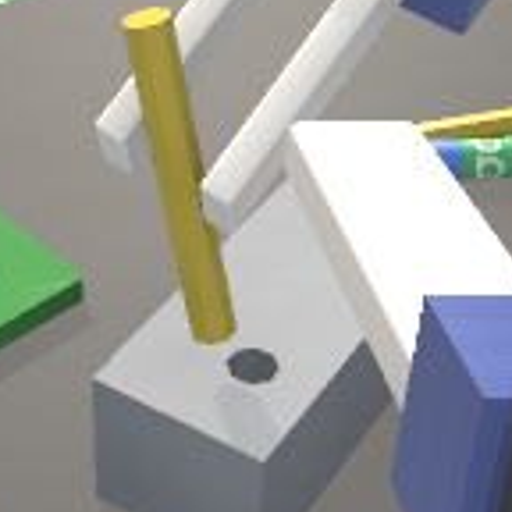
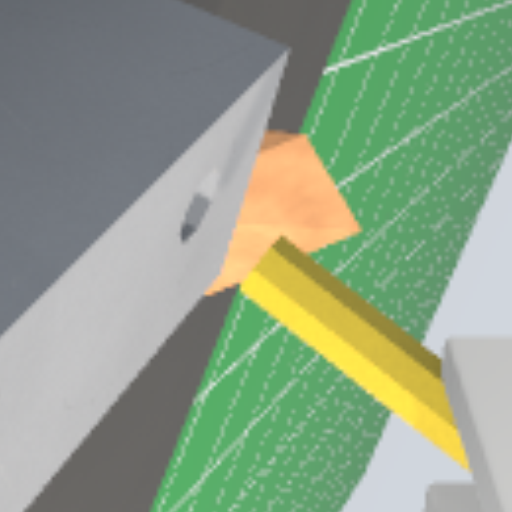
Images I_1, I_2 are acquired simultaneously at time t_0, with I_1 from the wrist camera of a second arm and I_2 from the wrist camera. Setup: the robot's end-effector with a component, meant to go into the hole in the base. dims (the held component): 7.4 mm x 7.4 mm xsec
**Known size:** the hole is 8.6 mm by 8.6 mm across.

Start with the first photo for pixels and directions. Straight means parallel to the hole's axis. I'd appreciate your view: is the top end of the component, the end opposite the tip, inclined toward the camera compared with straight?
No

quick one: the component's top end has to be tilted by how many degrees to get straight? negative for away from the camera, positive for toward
+9°

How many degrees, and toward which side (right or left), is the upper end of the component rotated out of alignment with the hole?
12° to the left
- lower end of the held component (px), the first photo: (214, 331)
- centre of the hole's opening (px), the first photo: (252, 365)
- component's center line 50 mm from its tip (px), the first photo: (156, 66)
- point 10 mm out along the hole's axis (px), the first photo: (255, 323)
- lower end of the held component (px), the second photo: (260, 262)
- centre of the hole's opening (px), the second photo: (199, 205)
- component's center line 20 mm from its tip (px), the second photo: (405, 376)
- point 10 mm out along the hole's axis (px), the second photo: (282, 244)
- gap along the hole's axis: 8 mm
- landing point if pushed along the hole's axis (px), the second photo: (200, 233)
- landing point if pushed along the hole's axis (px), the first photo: (212, 363)
